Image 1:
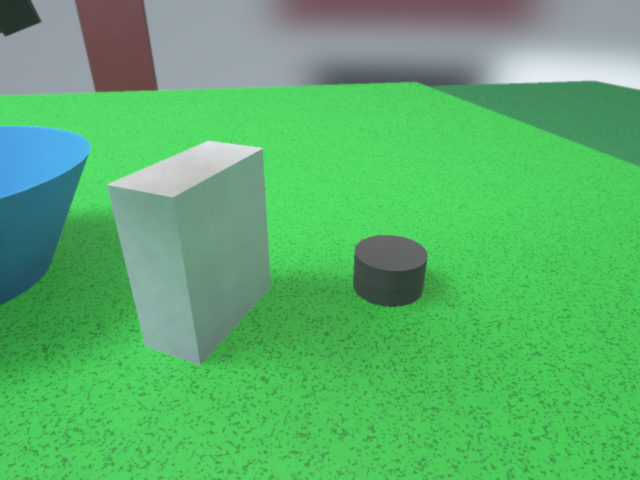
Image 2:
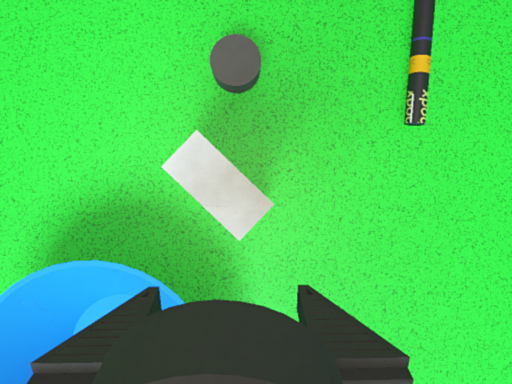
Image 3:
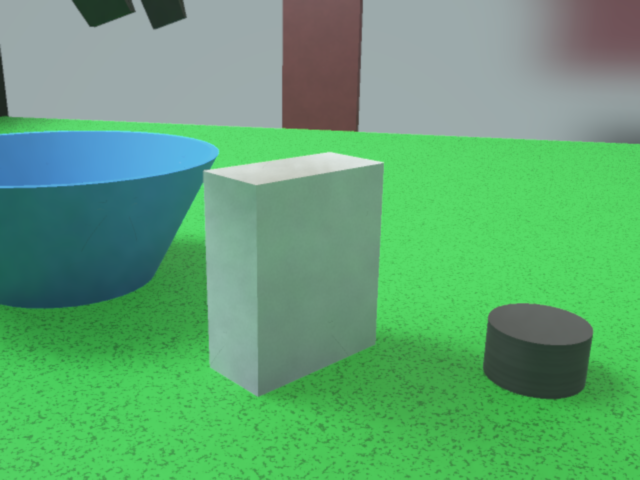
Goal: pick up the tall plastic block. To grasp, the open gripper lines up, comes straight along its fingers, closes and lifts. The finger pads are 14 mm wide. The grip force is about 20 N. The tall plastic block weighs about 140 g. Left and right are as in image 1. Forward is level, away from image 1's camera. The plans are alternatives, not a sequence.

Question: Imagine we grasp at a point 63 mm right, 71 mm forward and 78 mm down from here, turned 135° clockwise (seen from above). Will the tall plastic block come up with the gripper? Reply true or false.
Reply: false

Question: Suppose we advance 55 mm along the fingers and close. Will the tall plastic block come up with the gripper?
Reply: No.

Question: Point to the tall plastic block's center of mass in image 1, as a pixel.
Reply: [204, 246]

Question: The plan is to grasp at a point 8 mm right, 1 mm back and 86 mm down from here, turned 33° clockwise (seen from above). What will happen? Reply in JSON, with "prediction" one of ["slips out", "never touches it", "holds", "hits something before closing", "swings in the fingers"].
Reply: {"prediction": "never touches it"}

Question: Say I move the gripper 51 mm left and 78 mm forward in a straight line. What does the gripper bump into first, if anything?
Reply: Nothing

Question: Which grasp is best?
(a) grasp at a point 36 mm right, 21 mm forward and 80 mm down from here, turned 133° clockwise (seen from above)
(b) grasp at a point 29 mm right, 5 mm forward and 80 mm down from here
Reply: (a)
